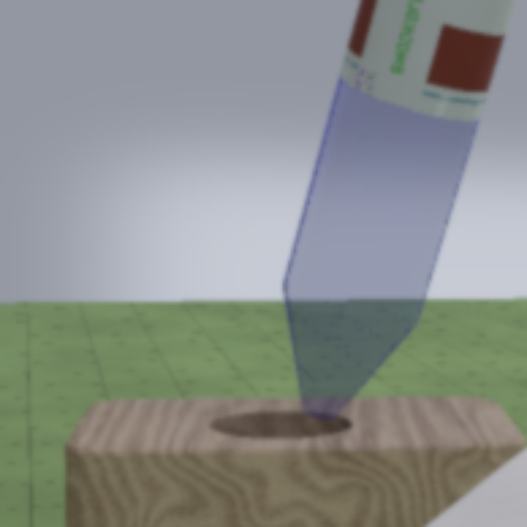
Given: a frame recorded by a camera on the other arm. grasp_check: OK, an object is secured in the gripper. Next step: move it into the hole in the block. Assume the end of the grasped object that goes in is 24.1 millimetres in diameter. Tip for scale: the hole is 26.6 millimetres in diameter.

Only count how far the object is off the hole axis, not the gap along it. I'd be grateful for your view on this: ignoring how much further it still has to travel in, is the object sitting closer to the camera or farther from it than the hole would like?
closer
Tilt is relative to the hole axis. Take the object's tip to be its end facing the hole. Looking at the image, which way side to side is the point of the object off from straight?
Left
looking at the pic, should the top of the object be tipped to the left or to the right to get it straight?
left
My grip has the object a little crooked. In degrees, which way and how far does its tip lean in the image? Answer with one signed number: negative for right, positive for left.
14°
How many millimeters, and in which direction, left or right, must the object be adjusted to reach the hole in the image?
6.7 mm, left
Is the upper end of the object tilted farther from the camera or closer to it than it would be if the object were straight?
closer
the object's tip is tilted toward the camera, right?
no
